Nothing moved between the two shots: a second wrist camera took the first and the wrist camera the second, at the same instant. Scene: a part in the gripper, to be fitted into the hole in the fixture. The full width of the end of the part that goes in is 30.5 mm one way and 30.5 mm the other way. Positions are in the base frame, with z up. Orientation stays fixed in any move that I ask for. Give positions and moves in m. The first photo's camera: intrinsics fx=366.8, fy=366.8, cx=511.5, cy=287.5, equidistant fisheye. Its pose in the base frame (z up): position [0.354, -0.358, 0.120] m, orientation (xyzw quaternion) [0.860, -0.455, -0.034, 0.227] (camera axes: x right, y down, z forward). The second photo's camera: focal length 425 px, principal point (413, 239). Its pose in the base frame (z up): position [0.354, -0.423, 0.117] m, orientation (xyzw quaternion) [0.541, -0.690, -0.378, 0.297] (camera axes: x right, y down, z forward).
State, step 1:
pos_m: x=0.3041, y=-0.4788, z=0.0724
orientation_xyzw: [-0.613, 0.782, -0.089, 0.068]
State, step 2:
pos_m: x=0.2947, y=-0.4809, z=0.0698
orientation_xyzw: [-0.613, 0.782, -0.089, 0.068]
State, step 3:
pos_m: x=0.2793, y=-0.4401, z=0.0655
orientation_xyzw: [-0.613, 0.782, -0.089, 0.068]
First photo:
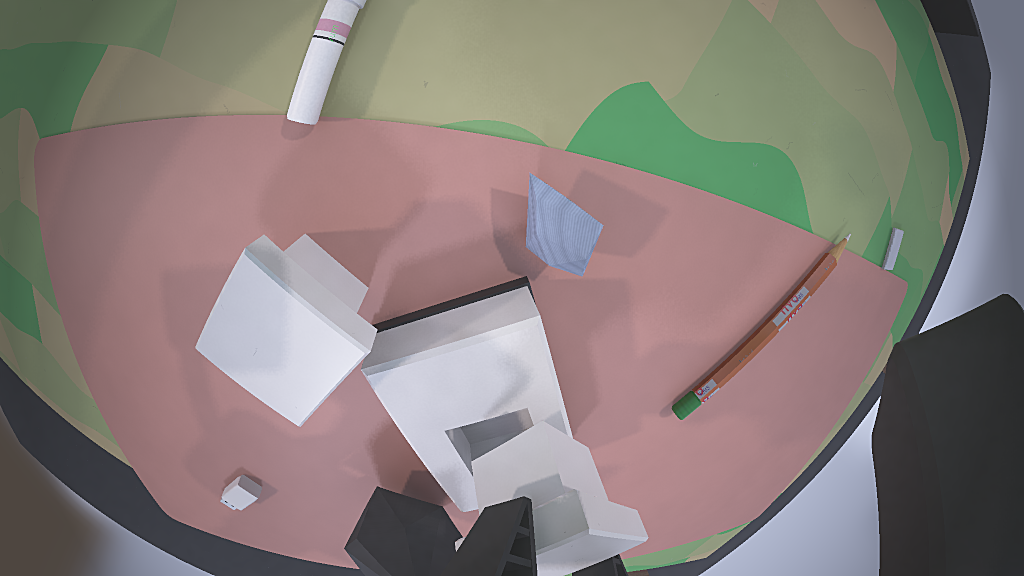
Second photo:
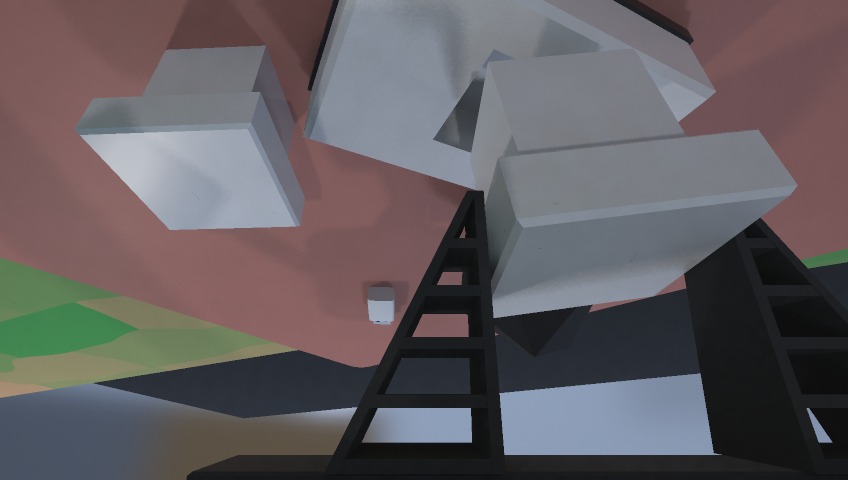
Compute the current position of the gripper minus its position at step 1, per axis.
x=-0.0248, y=0.0387, z=-0.0069

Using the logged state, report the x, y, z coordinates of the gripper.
x=0.2793, y=-0.4401, z=0.0655
